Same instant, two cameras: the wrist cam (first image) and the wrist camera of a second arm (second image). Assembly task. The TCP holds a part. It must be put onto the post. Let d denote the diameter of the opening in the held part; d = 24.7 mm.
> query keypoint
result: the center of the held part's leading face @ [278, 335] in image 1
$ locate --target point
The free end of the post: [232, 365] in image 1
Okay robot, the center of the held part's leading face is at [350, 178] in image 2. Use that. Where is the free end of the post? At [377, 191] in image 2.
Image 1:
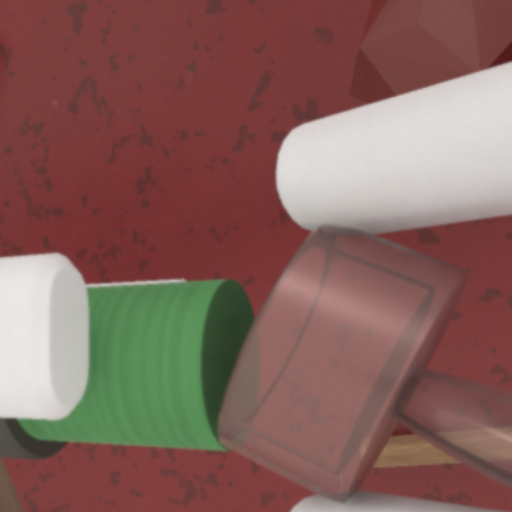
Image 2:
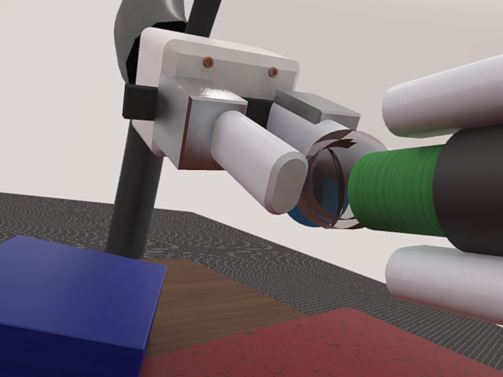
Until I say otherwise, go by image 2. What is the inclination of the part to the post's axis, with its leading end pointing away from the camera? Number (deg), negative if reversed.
-25.2
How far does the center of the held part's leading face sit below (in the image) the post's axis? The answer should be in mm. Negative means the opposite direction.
-3.9
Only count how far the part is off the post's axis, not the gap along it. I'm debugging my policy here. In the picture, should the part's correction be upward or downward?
Downward
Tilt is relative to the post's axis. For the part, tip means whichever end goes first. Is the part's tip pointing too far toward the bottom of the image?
No
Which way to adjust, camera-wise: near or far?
Far.
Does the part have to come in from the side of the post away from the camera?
No
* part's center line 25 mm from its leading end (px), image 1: [486, 427]
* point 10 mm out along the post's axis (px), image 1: [309, 365]
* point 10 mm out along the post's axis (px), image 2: [353, 191]
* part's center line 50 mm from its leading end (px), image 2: [313, 191]
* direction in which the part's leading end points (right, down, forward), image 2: [0.08, -0.09, -0.99]
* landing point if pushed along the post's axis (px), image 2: [367, 177]
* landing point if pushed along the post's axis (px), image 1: [222, 336]
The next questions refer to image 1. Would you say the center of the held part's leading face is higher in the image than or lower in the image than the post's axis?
higher
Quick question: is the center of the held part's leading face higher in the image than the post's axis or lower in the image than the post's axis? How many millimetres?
higher, 3.8 mm
